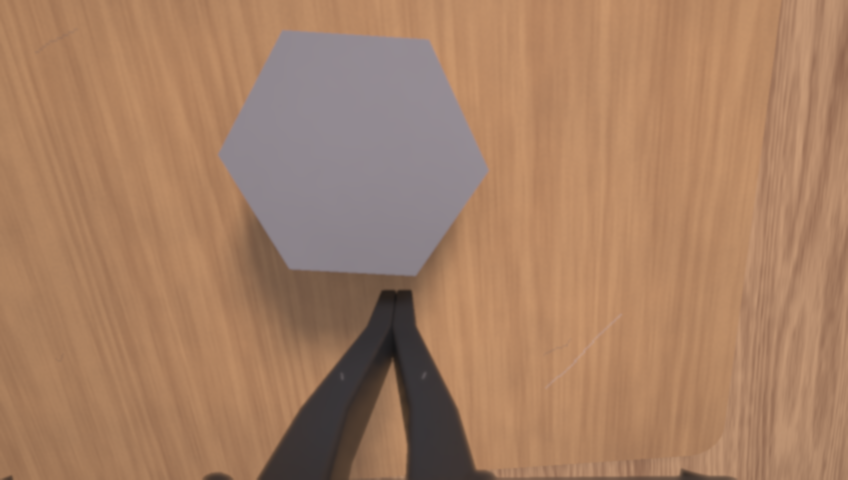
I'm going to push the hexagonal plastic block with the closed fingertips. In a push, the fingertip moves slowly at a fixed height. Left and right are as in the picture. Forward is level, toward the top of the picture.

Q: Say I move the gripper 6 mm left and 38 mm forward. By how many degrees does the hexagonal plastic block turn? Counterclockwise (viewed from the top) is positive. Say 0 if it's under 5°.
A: 0

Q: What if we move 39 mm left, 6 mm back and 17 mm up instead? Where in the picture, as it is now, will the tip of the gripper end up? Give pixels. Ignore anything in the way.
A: (277, 344)

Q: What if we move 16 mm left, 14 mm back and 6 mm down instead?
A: (356, 334)

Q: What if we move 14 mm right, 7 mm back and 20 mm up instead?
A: (437, 353)
